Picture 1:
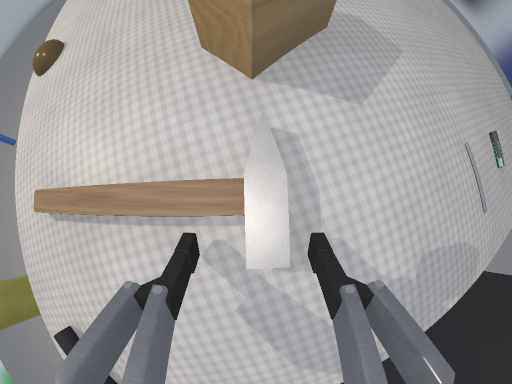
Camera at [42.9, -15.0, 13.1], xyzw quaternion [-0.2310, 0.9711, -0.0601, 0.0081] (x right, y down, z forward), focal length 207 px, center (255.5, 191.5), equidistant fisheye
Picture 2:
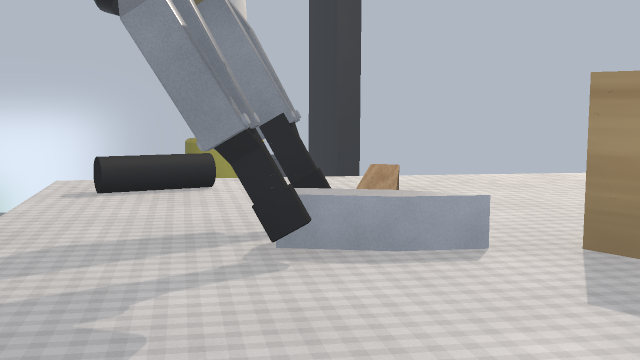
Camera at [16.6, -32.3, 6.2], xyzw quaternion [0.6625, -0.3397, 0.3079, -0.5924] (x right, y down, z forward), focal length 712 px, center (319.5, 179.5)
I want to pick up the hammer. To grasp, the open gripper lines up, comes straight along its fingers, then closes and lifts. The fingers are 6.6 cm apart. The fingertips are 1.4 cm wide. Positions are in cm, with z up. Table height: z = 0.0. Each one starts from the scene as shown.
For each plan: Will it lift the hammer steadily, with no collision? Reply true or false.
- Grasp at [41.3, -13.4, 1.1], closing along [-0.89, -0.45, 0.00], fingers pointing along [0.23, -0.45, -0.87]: true
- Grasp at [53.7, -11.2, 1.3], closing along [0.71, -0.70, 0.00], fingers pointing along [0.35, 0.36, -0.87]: false
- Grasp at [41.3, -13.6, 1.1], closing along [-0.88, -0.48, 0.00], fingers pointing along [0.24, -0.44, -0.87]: true
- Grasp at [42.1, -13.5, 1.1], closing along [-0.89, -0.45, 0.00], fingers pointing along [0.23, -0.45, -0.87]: true
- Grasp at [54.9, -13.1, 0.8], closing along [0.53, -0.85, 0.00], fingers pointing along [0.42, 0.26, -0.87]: false
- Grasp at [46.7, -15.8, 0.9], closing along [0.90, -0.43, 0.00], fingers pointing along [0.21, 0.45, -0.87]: false
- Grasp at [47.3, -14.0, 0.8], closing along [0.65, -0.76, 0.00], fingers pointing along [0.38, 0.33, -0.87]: true
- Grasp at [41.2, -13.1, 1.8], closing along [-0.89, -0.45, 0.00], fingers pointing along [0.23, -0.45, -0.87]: true
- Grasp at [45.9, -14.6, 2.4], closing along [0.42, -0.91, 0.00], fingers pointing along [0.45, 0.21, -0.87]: false
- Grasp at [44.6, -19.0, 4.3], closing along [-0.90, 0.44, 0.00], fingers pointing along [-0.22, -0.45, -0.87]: false
